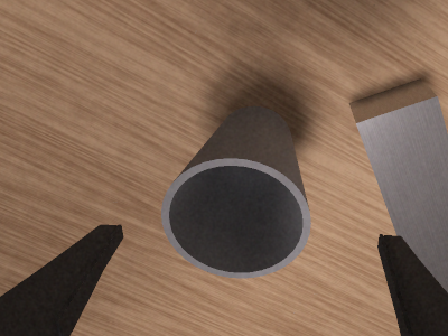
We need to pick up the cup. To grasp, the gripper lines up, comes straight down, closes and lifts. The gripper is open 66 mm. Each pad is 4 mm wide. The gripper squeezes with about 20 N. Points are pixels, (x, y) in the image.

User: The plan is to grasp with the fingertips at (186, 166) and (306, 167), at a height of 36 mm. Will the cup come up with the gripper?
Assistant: No
